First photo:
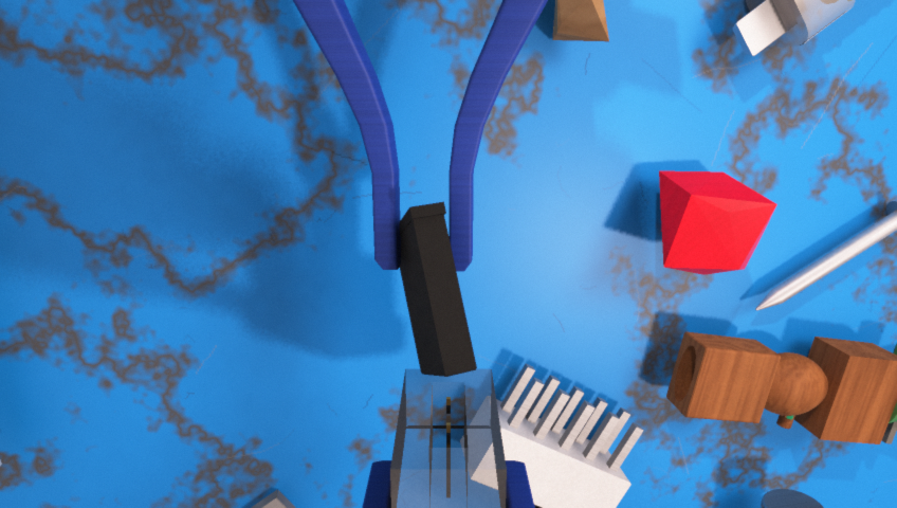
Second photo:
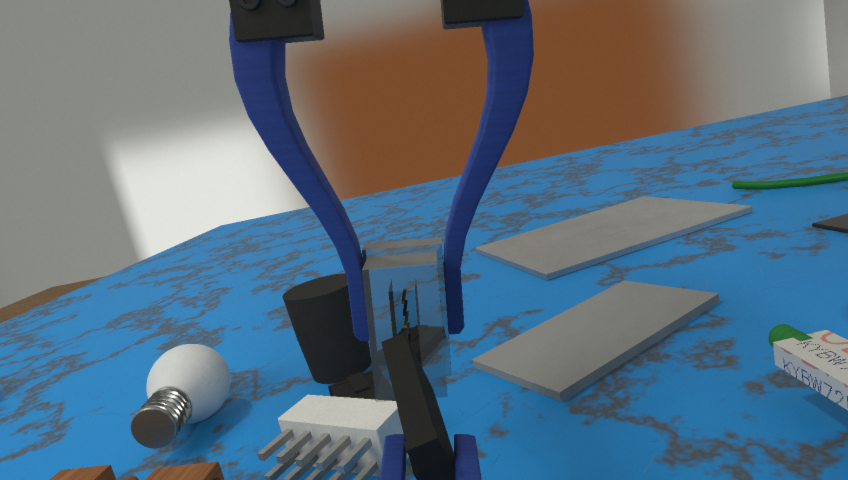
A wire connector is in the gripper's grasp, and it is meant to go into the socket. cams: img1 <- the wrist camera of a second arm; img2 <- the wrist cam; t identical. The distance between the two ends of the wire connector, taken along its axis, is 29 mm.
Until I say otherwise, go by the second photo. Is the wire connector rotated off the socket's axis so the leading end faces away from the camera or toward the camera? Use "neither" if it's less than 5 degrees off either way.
toward
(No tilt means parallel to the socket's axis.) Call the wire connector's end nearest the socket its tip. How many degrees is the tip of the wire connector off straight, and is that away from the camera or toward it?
21°, toward the camera
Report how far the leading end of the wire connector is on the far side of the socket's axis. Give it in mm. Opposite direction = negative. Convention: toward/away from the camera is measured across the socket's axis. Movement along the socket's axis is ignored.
5.5
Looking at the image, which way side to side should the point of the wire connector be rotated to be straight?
Right
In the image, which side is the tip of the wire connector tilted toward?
Left
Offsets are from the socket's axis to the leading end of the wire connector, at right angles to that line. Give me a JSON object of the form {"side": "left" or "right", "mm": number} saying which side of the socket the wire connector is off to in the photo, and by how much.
{"side": "right", "mm": 1.2}
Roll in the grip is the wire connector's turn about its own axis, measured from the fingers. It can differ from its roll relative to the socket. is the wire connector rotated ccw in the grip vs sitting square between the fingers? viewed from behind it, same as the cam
yes
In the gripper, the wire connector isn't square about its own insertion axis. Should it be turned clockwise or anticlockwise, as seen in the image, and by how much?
clockwise, 18°
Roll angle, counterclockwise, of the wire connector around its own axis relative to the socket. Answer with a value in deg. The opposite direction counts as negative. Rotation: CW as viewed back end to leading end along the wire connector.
16
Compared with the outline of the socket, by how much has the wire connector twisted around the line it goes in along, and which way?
Anticlockwise, 16°.
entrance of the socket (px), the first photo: [448, 411]
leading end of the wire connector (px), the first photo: [447, 372]
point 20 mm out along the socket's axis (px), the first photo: [448, 303]
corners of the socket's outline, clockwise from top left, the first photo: [432, 382], [464, 382], [467, 447], [429, 447]
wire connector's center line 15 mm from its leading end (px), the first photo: [430, 291]
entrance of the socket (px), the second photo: [405, 335]
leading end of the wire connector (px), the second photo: [408, 366]
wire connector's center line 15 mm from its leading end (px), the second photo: [423, 418]
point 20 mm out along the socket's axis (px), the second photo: [401, 372]
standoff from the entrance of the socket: 4.6 mm
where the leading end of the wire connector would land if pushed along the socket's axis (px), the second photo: [408, 357]
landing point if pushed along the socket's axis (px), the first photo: [447, 395]
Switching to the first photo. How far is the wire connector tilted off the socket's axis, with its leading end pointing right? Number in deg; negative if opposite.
12
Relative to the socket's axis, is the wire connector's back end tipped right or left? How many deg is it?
left, 12 degrees
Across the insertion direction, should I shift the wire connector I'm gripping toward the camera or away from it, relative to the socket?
I should shift it toward the camera.
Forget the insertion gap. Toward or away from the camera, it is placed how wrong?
Too far away from the camera
